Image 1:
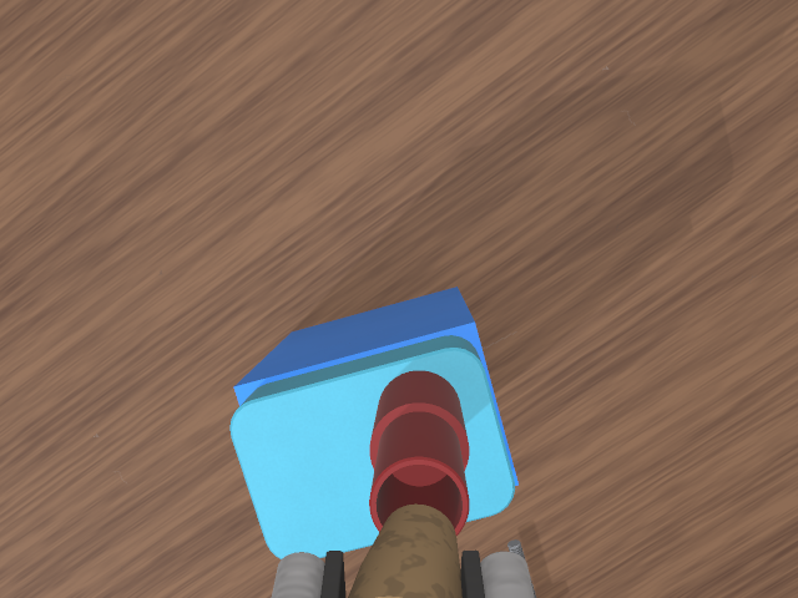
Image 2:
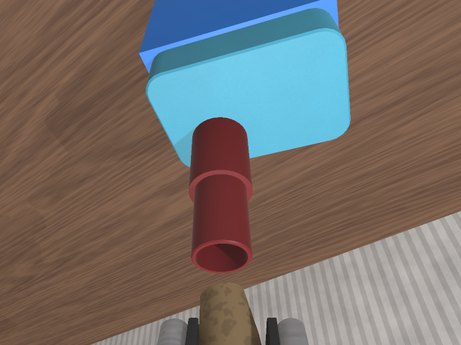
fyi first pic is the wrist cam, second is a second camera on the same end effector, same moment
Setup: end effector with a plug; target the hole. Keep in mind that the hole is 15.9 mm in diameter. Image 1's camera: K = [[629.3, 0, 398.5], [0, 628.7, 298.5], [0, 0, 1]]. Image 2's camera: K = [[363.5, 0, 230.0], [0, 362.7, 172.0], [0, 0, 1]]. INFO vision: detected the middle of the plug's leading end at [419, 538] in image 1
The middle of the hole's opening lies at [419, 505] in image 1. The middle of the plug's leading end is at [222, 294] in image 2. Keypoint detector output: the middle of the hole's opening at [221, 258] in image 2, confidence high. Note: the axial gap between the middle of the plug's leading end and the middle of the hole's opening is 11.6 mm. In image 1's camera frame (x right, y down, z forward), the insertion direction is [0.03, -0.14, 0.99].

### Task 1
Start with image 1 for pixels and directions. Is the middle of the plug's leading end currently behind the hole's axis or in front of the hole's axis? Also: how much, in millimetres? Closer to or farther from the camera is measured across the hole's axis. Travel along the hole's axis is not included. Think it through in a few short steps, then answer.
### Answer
Image 1: tip at [419, 538], hole at [419, 505]
Image 2: tip at [222, 294], hole at [221, 258]
Let g be the gap along the axis, d the offset away from image 1's camera, and s the offset to the right in image 1
s ≈ 0.0 mm
In image 1 it looks 5.1 mm out along the axis: 0.44 g + 0.9 d = 5.1
In image 2 it looks 9.9 mm out along the axis: 0.85 g - 0.52 d + 0.01 s = 9.9
Solving: g = 11.6 mm, d = 0.0 mm
Answer: 0.0 mm

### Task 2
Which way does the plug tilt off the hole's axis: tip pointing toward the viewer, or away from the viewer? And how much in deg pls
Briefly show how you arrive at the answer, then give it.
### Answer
Tip at [419, 538]
10 mm back along its center line: [411, 576]
If it were straight, that would be at [419, 572]
The difference has a component of 4.2 px away from the viewer
At about 6.2 px/mm, that's 4.2 / 6.2 = 0.7 mm
Its tail end leans asin(0.7 / 10) = 4° that way, so its tip points toward the viewer
Answer: Toward, 4°
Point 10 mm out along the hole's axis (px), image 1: [419, 533]
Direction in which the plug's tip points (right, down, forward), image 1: [0.15, -0.20, 0.97]
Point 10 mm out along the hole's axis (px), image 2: [222, 289]
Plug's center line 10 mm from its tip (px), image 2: [227, 329]
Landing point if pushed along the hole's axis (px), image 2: [221, 258]
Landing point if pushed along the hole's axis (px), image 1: [419, 505]
